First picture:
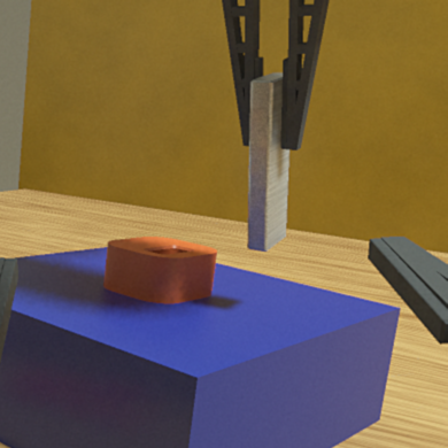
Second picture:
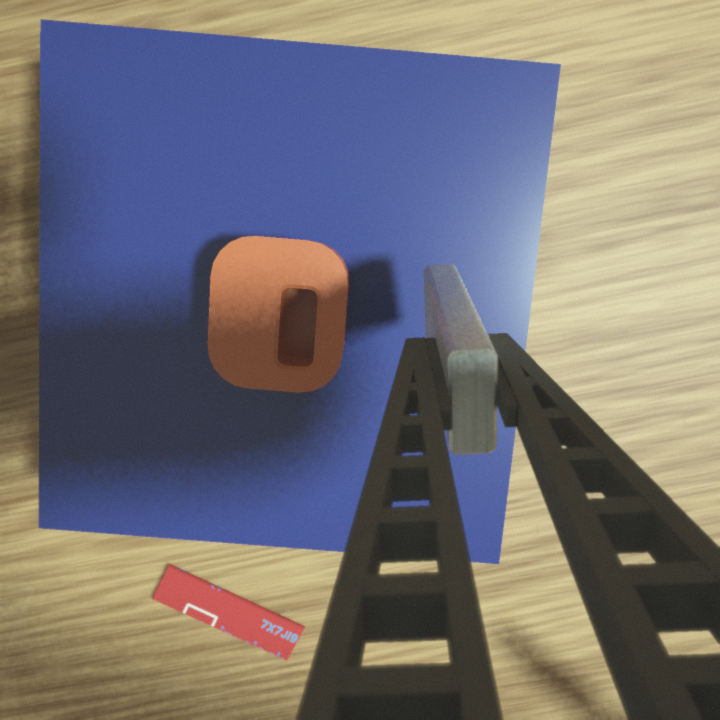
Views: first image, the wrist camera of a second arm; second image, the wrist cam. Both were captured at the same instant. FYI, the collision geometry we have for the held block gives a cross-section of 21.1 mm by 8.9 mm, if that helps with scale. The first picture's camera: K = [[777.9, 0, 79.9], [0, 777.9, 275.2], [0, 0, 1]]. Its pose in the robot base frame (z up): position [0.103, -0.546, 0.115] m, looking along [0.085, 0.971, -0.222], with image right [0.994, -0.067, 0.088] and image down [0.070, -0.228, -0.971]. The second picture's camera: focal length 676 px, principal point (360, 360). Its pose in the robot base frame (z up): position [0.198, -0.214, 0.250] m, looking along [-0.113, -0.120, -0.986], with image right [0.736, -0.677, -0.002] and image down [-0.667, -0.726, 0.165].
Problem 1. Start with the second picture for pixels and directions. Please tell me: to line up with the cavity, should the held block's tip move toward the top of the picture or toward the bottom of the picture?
Down
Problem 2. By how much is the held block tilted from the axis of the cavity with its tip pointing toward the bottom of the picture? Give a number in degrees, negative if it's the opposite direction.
-12
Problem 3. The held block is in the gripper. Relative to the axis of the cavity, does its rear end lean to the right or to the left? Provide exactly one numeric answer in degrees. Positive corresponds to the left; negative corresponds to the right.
1
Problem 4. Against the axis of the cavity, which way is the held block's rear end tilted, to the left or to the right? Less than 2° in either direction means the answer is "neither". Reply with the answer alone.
neither
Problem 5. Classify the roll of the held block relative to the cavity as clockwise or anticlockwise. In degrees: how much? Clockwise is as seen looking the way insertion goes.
Anticlockwise, 8°
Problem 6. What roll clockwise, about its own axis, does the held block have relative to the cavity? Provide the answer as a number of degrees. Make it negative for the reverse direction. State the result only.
-8
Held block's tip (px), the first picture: (266, 243)
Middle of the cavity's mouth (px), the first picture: (169, 249)
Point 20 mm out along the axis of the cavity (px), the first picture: (174, 203)
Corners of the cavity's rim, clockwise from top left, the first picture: (143, 249), (175, 245), (194, 250), (162, 254)
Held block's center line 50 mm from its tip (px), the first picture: (270, 120)
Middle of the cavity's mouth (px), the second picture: (297, 328)
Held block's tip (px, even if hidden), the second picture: (440, 301)
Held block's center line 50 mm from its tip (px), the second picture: (462, 370)
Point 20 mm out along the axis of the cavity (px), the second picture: (289, 337)
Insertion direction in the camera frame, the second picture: [0.00, -0.16, 0.99]
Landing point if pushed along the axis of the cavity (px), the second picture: (436, 298)
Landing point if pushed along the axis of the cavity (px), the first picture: (263, 266)
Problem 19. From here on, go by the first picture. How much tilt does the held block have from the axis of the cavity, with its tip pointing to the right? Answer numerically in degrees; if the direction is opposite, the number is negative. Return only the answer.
6
